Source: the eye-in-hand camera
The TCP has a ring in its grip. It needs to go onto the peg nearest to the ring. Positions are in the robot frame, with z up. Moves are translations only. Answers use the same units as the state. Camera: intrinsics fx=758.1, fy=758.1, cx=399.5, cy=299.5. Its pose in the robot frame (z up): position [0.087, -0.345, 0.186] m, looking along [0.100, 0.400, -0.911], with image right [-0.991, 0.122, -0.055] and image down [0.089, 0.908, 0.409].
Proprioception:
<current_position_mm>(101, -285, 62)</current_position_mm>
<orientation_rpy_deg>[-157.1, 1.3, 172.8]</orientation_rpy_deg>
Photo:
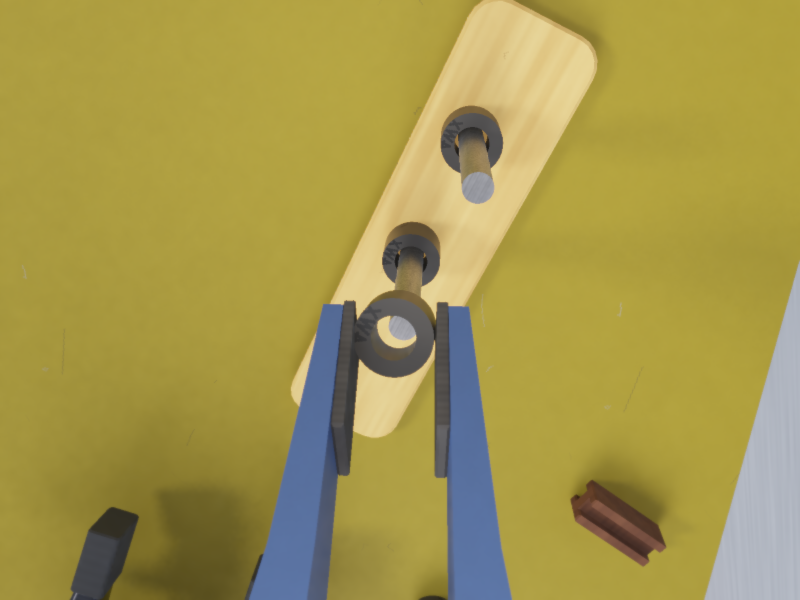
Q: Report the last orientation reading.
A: [-157.1, 1.3, 172.8]
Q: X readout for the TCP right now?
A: 101
